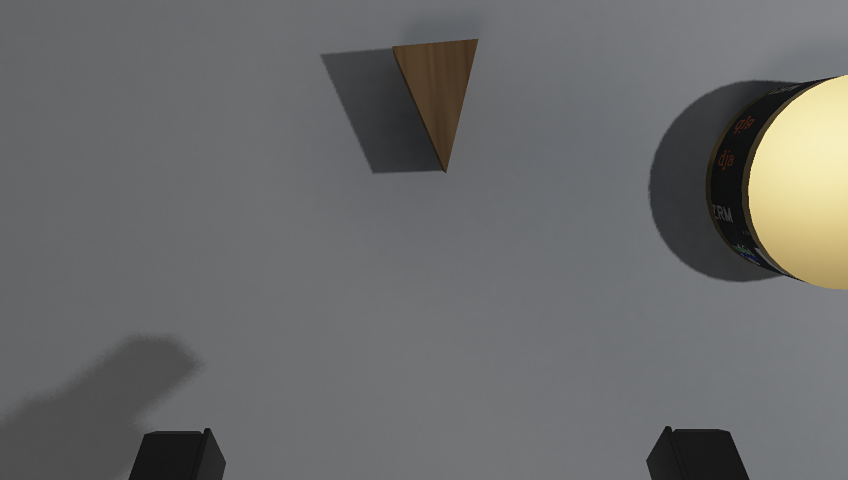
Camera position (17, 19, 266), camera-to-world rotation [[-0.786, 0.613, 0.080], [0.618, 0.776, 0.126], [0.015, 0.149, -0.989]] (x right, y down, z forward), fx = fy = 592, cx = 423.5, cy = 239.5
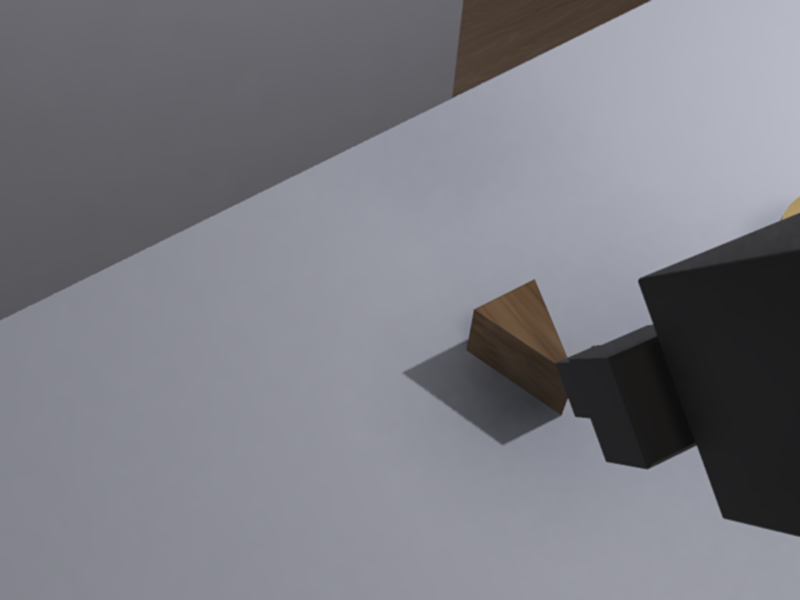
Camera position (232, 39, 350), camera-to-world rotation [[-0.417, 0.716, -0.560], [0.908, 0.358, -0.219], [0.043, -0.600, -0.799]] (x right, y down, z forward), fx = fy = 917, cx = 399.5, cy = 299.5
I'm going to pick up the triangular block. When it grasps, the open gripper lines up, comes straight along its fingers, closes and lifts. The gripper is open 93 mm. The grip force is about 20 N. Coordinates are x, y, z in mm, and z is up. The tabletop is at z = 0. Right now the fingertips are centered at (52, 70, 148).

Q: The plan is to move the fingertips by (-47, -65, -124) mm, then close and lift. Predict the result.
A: It's held firmly, and lifts cleanly.
